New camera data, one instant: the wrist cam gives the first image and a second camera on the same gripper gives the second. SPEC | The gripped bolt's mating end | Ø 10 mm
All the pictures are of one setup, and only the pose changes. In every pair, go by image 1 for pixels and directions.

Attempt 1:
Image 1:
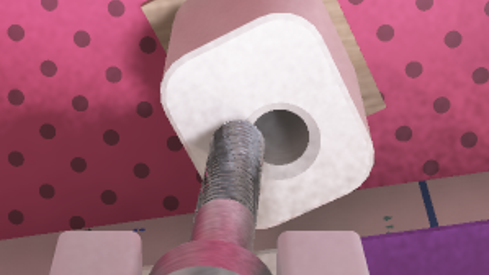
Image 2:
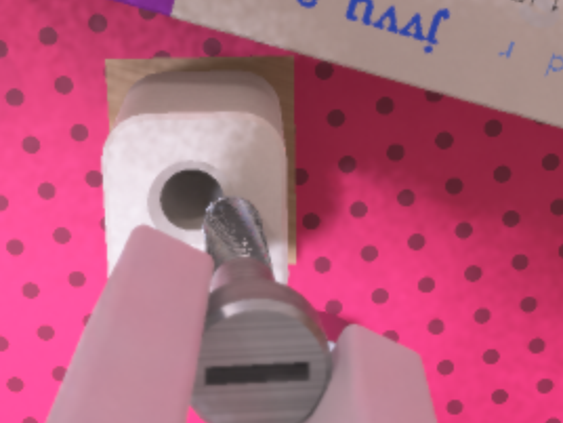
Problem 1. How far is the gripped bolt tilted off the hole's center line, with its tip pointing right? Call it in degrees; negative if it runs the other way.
3
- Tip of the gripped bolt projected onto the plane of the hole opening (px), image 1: (238, 142)

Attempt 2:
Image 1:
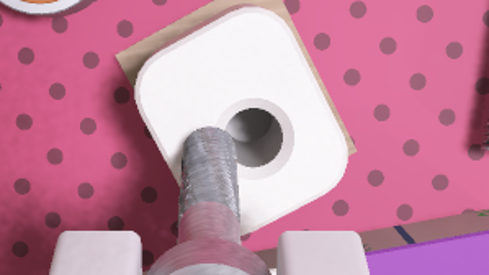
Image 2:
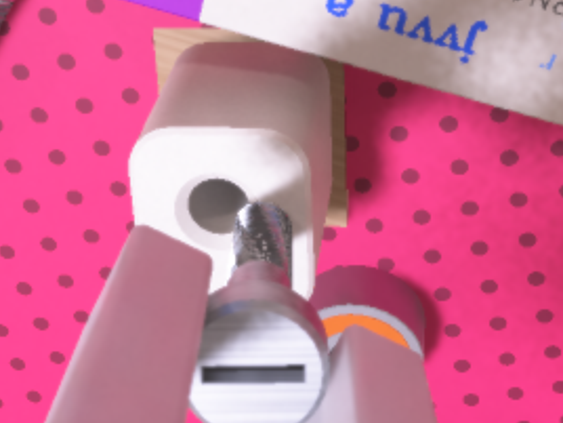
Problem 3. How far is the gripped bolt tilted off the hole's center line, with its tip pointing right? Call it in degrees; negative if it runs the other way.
0
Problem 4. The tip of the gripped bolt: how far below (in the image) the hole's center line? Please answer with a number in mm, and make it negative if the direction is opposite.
2
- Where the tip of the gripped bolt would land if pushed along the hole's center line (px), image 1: (209, 149)

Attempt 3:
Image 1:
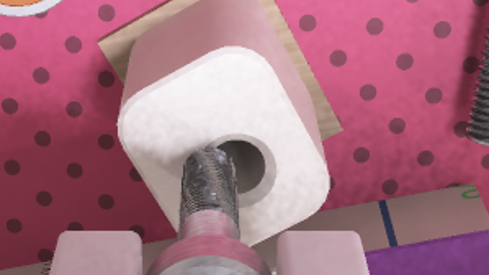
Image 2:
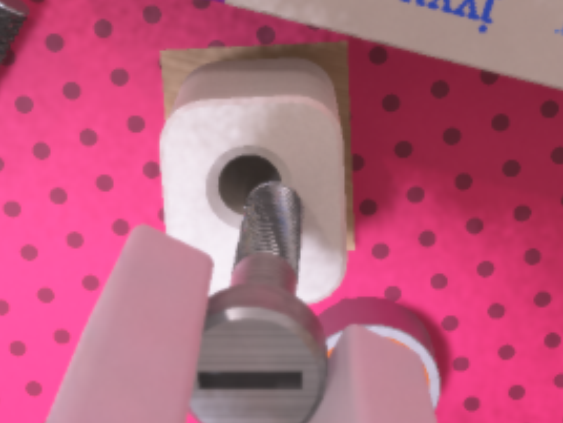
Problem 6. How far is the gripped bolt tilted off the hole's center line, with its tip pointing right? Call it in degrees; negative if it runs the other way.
0
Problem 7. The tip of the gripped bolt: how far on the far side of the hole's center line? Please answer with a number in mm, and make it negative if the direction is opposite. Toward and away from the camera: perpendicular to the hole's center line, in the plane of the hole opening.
-1
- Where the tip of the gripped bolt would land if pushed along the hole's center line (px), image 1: (208, 168)
